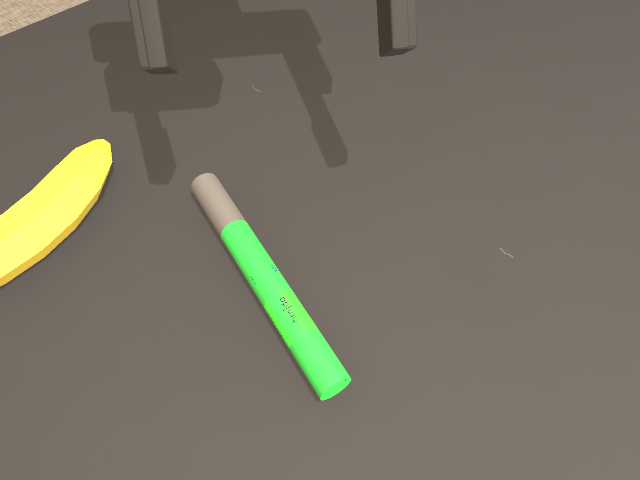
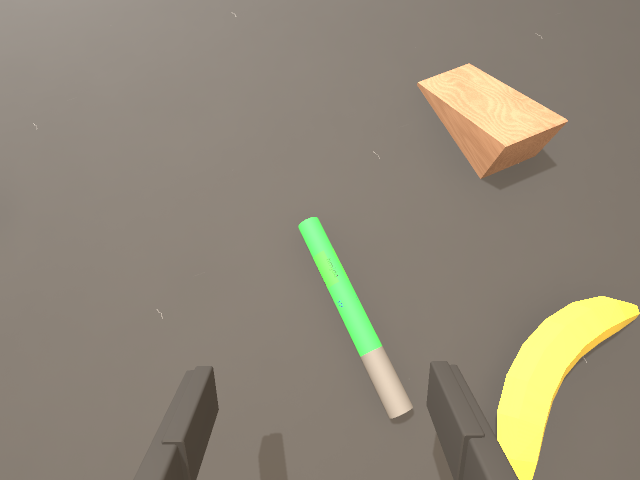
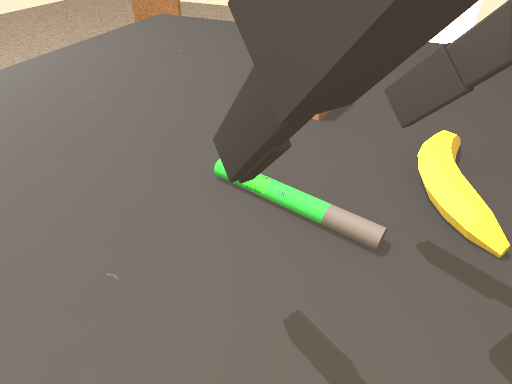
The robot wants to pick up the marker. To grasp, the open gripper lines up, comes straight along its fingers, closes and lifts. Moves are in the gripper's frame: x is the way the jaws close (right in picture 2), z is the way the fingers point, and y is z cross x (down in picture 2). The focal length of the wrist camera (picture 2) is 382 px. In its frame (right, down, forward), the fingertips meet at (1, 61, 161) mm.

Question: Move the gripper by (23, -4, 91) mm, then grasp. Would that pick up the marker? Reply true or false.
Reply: false

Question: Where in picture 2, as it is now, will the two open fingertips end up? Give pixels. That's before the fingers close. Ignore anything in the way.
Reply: (286, 284) and (424, 281)

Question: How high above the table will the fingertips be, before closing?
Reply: 27 mm
